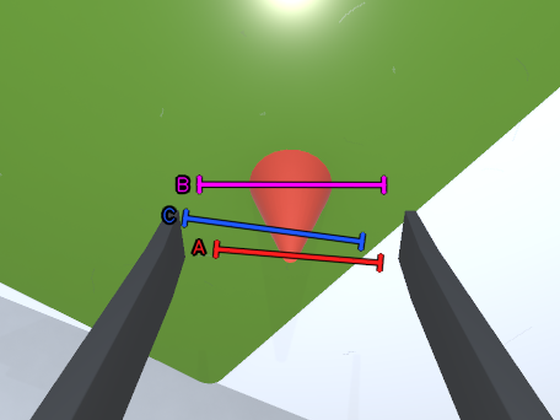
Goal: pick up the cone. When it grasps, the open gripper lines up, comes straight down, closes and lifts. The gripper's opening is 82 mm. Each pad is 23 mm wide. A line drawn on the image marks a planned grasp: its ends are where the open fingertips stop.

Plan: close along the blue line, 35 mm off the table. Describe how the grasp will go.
It's held firmly, and lifts cleanly.
